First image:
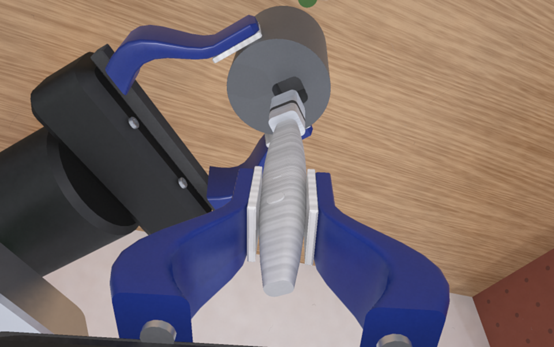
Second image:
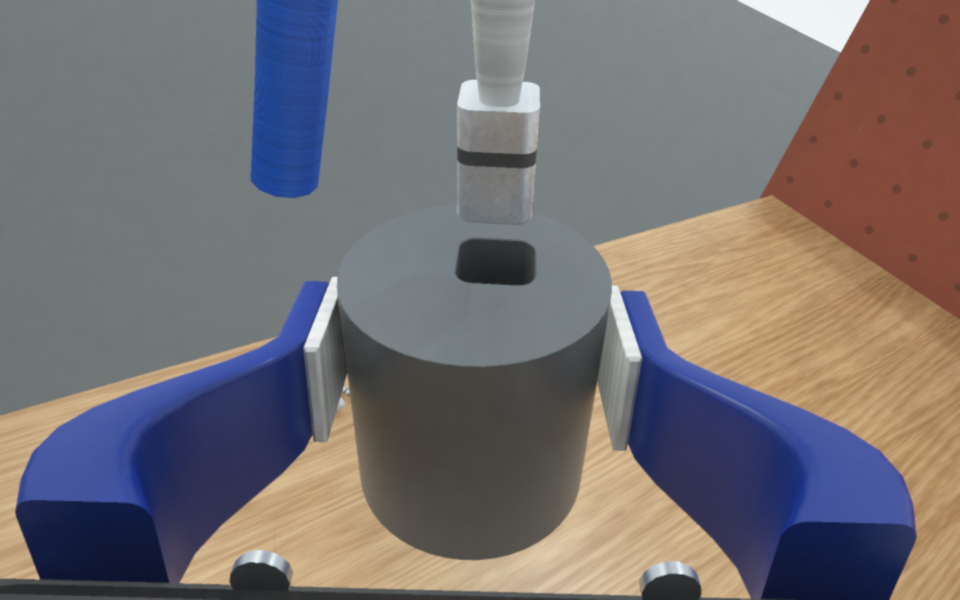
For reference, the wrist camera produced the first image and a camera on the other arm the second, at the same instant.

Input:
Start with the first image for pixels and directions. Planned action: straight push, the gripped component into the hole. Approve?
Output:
Yes. It's lined up and straight, so guide it straight in.
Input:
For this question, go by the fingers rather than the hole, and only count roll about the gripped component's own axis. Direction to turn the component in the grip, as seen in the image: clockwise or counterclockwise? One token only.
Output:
clockwise
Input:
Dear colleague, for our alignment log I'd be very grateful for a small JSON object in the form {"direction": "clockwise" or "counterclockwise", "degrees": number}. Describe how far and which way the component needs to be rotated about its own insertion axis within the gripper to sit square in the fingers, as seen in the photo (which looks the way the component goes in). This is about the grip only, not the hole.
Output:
{"direction": "clockwise", "degrees": 27}
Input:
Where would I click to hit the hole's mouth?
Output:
(289, 93)
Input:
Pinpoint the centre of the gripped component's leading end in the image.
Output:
(288, 104)
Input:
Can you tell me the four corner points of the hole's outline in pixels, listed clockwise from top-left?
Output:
(269, 86), (297, 74), (309, 101), (282, 111)
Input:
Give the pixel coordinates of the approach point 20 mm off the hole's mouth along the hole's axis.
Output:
(288, 118)
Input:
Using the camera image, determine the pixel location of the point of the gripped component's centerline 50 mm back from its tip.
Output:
(283, 186)
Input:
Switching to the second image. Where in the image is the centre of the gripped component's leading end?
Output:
(495, 205)
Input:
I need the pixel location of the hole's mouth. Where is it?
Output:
(496, 260)
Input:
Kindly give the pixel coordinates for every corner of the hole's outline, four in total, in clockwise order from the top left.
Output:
(460, 237), (535, 241), (535, 285), (453, 281)
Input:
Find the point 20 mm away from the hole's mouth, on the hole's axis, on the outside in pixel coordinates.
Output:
(501, 141)
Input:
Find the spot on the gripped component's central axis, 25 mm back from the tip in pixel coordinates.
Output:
(502, 32)
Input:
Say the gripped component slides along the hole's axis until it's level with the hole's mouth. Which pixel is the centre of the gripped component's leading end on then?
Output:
(493, 261)
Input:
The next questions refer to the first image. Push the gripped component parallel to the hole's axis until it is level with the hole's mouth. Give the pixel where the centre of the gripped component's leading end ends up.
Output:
(288, 93)
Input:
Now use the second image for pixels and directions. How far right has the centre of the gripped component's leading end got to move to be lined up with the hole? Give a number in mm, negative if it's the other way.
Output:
0.5
